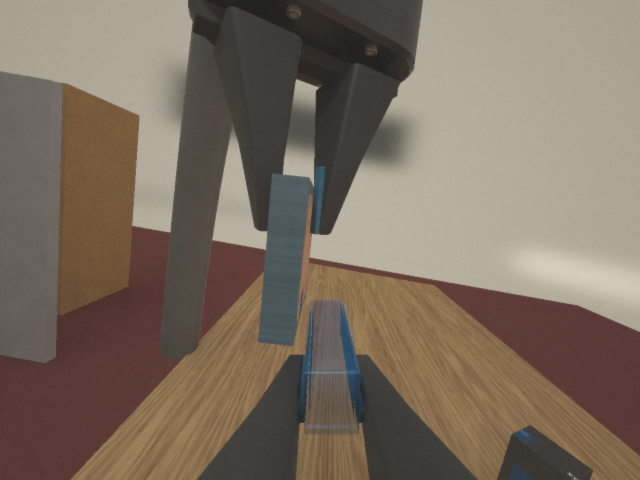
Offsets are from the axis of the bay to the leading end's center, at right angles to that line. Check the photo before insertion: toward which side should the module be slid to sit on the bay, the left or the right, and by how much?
The right, 20.1 mm

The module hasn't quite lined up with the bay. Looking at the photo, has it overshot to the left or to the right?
It has overshot to the left.

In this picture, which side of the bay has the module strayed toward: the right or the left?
It has strayed toward the left.

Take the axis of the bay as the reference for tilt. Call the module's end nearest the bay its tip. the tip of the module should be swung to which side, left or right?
right

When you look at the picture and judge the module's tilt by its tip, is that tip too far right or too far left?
The tip is too far left.

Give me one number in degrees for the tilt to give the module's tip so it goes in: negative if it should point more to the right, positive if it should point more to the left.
-6.1°

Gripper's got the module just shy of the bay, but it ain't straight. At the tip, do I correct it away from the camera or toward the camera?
Away

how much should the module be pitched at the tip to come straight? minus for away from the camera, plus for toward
-1.9°

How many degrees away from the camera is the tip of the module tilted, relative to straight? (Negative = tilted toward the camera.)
-1.9°

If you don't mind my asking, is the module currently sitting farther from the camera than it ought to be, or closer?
farther

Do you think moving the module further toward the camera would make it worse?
No

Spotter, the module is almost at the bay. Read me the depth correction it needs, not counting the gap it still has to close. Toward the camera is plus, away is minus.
+4.5 mm

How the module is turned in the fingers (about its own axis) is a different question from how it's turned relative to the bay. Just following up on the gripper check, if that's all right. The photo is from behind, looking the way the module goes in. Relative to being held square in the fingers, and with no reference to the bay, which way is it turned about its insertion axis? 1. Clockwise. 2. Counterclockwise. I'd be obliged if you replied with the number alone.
1
